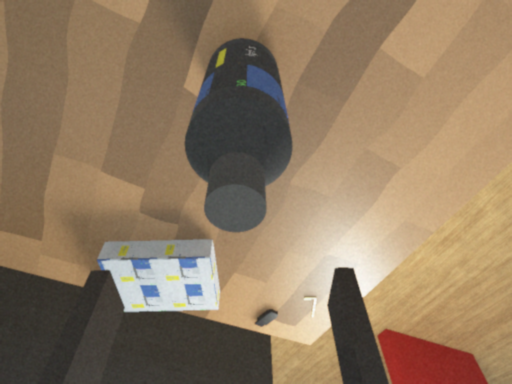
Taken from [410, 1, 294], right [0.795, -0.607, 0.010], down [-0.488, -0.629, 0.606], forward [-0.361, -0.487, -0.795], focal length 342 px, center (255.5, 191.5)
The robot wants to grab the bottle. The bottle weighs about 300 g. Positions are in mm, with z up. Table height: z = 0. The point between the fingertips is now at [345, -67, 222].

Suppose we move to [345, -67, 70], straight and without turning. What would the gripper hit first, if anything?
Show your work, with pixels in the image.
Path of the gripper's tip: [224, 284] to [238, 103]
Height above the table: 222 mm to 70 mm
After 115 mm, the body of the gripper hits the bottle at [207, 218].
Answer: The bottle

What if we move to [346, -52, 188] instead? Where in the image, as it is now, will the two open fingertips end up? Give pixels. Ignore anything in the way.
[114, 194] and [294, 193]

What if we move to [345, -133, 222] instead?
[242, 362] and [406, 360]

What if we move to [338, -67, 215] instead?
[112, 278] and [308, 276]

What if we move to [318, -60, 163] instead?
[109, 199] and [252, 198]
